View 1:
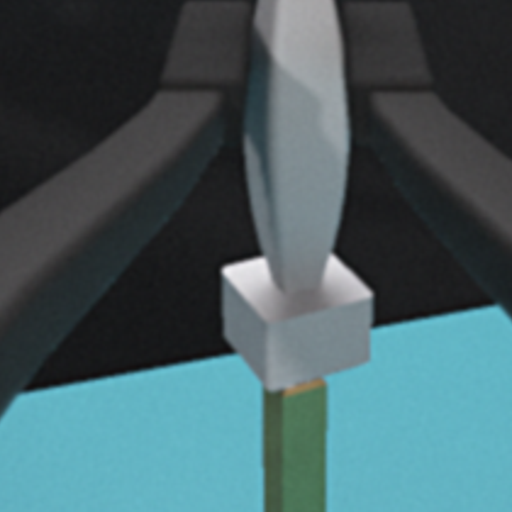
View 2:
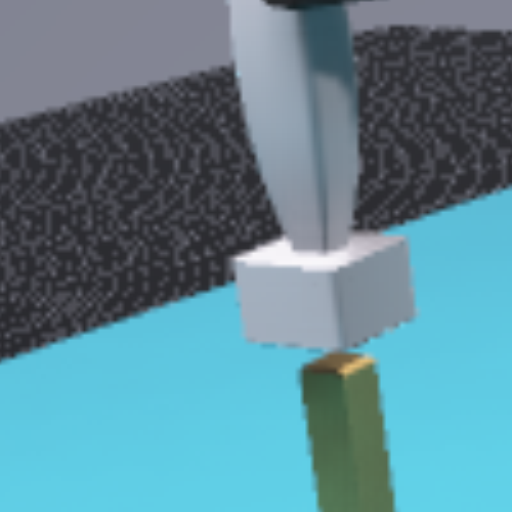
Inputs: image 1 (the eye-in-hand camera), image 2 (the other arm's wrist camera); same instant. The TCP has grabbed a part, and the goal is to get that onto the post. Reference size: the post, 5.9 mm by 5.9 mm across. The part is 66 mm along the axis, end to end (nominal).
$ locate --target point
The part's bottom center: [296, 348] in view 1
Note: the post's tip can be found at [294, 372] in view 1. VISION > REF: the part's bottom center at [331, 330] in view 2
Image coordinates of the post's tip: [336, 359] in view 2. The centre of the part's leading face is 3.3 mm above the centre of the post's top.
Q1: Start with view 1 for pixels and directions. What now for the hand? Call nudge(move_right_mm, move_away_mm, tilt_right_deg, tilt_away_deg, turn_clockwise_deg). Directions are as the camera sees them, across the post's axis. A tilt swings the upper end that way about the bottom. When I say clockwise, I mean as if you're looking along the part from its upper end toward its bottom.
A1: nudge(-0.1, 0.0, 0, 0, 0)
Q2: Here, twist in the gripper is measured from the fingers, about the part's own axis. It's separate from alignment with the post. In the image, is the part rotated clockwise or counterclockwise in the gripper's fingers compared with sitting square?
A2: counterclockwise
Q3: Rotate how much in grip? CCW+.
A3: -26°
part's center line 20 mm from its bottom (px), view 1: [296, 196]
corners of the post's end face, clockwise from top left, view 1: [268, 367], [303, 357], [321, 378], [285, 388]
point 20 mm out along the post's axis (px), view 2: [310, 175]
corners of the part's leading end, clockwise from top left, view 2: [241, 342], [320, 307], [420, 317], [344, 354]
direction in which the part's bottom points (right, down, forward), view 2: [0.07, 0.91, 0.40]
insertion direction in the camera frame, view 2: [0.07, 0.91, 0.40]
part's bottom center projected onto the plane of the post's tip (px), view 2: [336, 359]
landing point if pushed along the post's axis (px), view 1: [295, 372]
